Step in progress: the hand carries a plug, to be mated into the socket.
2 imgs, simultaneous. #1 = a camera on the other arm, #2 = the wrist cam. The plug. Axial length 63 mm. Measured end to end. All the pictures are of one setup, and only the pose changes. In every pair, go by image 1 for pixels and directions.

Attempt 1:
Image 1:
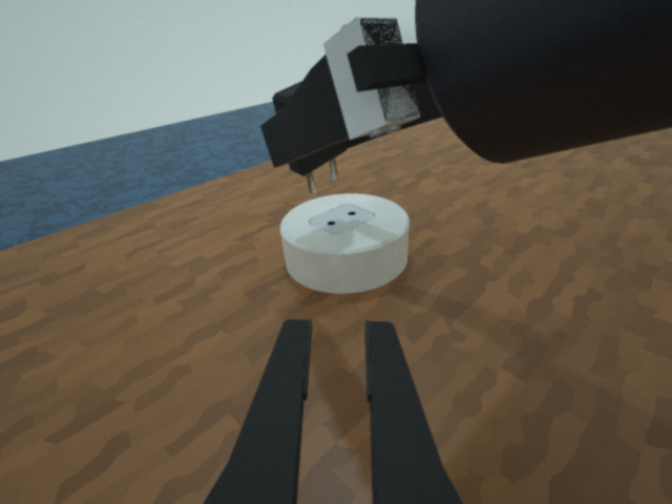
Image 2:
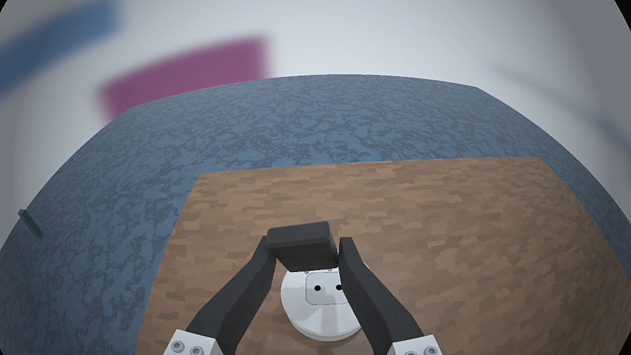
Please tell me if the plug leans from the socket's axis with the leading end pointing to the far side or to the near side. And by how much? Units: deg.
12 deg to the far side
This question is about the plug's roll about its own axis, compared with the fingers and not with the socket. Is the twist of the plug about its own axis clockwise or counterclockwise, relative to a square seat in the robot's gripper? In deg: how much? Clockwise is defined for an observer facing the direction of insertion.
1 deg counterclockwise
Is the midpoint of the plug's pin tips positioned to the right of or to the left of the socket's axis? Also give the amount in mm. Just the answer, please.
10 mm left
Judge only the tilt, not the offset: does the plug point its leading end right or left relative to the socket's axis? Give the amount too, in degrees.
4 deg right
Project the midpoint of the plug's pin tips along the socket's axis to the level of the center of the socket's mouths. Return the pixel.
(327, 220)

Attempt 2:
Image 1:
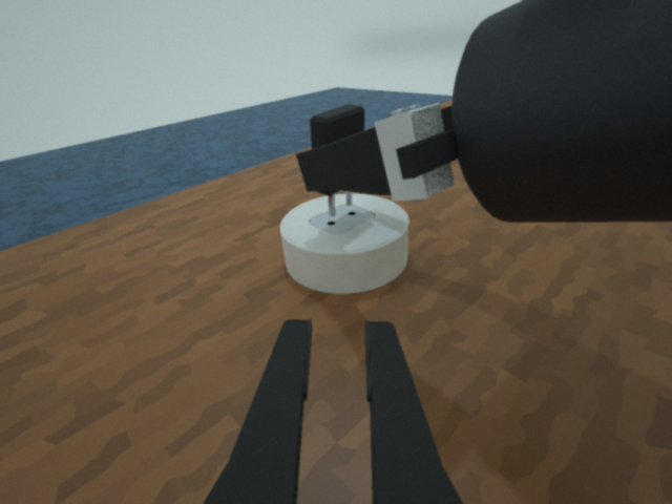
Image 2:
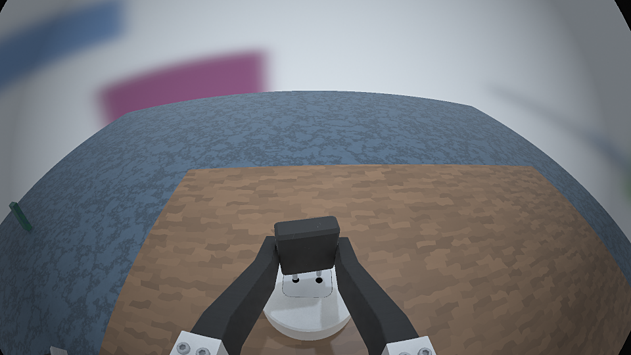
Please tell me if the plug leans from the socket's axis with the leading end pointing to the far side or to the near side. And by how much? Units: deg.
2 deg to the far side
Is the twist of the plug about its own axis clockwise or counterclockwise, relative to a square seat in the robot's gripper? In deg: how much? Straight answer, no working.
11 deg counterclockwise
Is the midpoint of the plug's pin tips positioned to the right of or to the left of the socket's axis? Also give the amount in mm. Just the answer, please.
0 mm
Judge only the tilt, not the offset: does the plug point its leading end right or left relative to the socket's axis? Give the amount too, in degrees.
2 deg left
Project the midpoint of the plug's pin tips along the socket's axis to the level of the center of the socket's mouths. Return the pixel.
(341, 218)

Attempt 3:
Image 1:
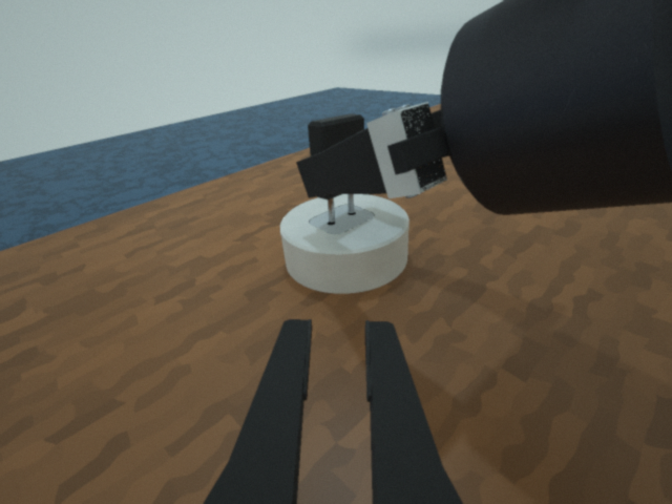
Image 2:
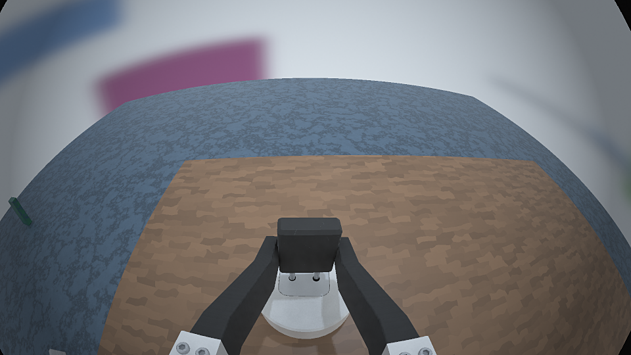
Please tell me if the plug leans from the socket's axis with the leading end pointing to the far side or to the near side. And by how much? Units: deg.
5 deg to the near side
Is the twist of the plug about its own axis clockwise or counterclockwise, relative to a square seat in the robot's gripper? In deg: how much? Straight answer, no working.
5 deg counterclockwise
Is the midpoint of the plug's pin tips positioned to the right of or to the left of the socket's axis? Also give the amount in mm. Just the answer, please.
0 mm
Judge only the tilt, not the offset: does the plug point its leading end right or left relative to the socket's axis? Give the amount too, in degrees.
1 deg left
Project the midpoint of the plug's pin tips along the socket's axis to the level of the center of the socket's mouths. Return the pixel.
(341, 218)
